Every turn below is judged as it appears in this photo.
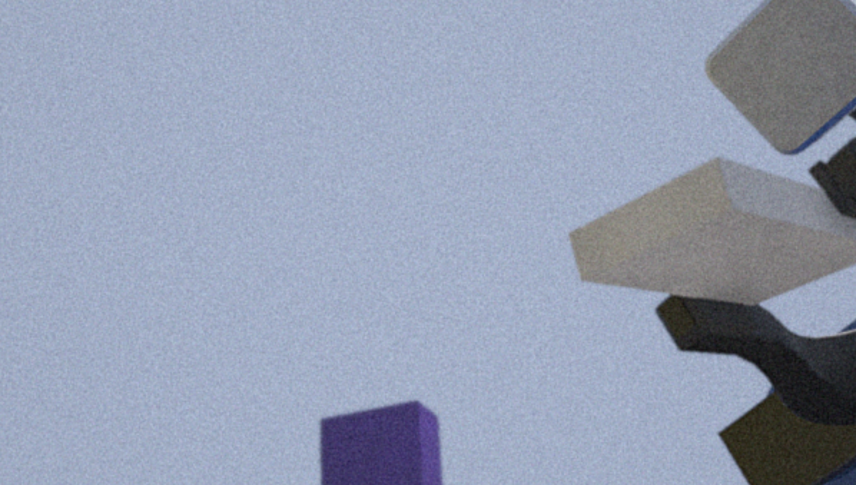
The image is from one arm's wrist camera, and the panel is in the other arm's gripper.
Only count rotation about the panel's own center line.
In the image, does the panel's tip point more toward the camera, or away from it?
Toward

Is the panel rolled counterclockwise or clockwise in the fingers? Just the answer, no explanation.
Clockwise

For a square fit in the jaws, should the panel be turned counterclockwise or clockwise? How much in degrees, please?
Counterclockwise, 17 deg
